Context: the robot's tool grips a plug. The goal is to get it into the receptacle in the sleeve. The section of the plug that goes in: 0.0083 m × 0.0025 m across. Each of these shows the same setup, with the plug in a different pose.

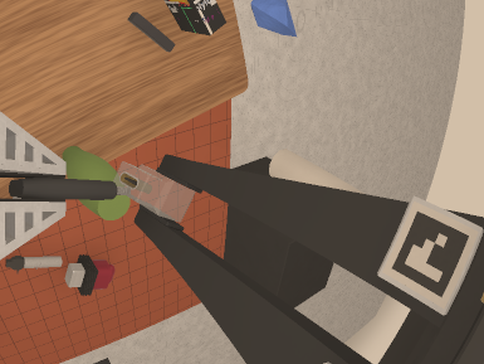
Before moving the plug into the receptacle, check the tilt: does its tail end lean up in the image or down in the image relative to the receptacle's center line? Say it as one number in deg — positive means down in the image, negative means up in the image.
13

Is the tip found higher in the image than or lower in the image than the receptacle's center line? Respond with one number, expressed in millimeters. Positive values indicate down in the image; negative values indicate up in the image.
3.9

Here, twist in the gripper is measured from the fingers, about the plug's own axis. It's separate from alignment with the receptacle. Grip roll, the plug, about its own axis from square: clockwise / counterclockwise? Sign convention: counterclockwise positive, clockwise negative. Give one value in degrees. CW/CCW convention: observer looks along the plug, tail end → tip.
0
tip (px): [122, 191]
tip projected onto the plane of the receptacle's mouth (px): [123, 191]

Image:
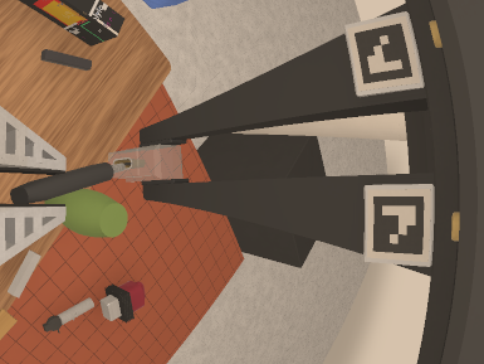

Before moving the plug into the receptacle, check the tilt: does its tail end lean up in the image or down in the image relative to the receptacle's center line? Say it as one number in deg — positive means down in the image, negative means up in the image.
11

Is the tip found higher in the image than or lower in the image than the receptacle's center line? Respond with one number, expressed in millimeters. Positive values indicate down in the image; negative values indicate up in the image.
1.3

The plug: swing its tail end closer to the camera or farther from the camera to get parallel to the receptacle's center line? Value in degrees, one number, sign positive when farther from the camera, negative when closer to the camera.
4

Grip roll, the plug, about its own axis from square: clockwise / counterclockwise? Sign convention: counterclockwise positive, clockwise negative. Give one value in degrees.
3
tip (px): [116, 167]
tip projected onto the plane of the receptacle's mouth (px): [131, 167]

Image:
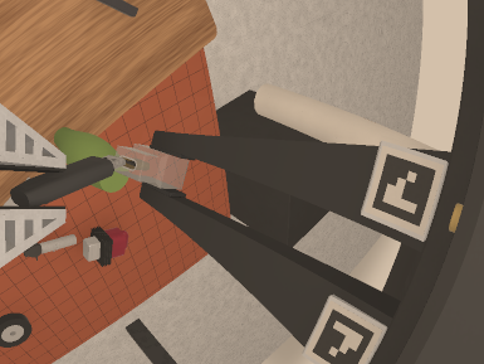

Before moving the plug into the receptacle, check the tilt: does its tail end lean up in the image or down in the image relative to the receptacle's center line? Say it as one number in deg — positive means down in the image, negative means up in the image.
19

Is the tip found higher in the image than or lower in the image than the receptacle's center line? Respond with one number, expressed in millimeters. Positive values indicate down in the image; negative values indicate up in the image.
-0.7

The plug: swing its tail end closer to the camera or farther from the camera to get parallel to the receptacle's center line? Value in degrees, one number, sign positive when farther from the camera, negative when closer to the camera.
6

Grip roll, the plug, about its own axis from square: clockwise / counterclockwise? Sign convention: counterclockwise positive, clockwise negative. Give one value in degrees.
-15
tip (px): [116, 159]
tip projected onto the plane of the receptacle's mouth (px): [137, 162]

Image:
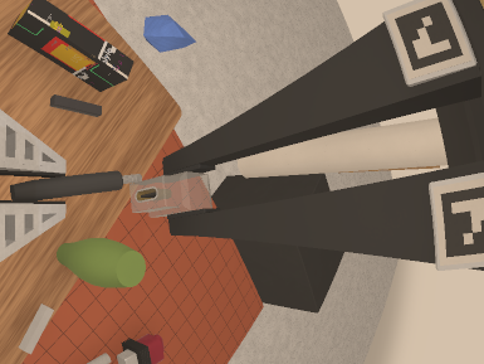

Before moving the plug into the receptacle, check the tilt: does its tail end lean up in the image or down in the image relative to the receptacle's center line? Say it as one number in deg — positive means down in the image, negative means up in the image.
9

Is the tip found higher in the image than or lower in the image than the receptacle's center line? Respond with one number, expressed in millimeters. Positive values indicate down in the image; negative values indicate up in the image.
-4.9

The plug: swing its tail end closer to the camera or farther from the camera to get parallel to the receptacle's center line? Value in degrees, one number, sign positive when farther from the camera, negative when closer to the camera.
-17

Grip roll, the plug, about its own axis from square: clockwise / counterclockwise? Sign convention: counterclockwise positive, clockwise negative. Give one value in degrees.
-1
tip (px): [136, 178]
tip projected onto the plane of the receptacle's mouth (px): [143, 178]

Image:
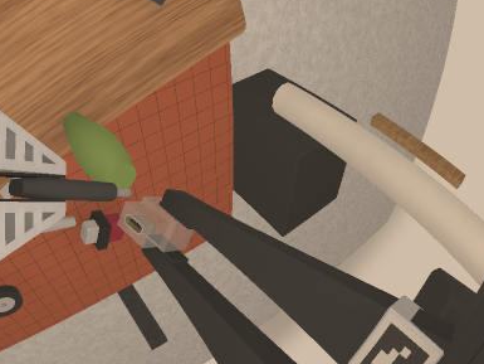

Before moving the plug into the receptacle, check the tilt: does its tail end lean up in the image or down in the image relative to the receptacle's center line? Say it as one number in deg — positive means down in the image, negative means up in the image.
-1

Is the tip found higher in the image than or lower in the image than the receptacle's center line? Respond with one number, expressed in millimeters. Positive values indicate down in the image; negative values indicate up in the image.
-10.2

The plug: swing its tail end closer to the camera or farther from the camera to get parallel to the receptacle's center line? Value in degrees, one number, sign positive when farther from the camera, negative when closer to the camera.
0

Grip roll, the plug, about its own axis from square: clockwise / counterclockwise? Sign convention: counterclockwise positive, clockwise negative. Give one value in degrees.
0
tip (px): [123, 193]
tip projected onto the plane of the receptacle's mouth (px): [136, 193]

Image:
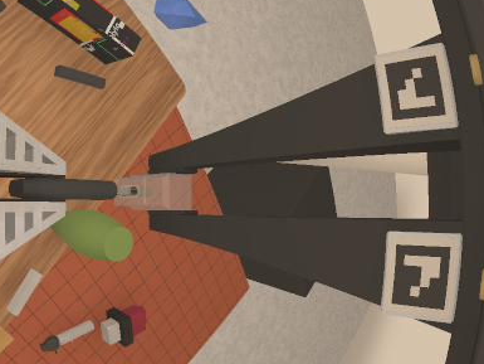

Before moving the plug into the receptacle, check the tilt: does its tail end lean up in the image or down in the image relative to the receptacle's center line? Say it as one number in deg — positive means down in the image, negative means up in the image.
0

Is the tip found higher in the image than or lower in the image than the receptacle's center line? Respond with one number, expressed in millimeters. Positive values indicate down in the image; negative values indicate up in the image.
0.0

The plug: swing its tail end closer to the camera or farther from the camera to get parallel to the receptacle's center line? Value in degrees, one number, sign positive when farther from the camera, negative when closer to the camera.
0

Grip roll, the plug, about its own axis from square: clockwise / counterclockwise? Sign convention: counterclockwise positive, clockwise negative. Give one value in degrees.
0
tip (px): [122, 191]
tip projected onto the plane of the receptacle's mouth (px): [128, 191]

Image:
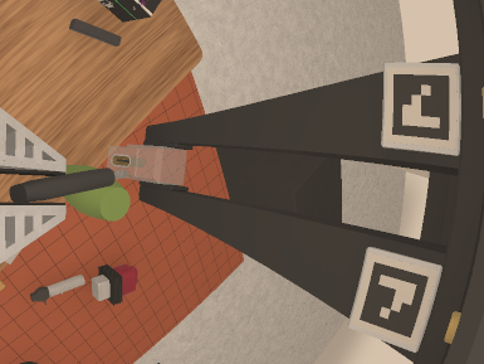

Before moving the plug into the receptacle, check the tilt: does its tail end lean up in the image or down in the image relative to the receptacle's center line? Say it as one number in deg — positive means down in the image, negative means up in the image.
10

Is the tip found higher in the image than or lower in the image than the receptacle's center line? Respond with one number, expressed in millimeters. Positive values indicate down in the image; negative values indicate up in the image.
4.5

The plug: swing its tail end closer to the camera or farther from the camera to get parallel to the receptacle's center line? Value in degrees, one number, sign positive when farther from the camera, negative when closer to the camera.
6

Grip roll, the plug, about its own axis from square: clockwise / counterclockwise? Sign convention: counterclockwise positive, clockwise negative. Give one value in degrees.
0
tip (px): [118, 174]
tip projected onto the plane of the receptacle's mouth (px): [119, 174]

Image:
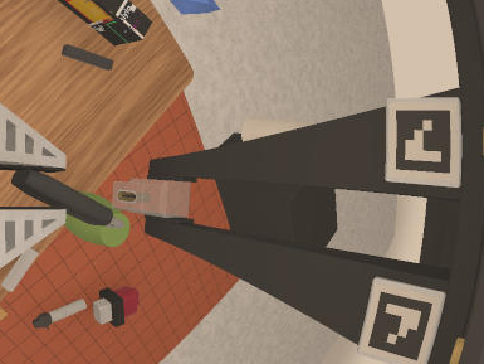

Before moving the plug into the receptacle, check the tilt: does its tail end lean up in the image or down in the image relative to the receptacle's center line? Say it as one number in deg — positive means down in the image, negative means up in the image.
-21

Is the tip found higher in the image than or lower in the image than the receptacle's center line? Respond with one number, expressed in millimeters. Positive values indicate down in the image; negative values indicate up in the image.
9.2

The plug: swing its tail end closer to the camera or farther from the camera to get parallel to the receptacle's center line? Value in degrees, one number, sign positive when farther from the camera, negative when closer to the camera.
4

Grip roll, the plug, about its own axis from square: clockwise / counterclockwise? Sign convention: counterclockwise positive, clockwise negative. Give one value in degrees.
-1
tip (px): [115, 224]
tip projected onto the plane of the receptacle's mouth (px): [125, 224]
